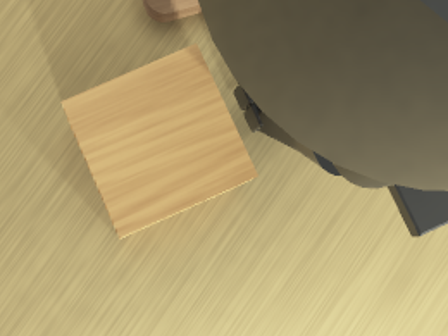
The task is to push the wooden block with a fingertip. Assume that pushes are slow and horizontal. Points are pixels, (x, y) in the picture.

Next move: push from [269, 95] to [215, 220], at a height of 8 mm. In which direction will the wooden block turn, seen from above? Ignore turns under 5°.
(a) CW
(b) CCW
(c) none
a
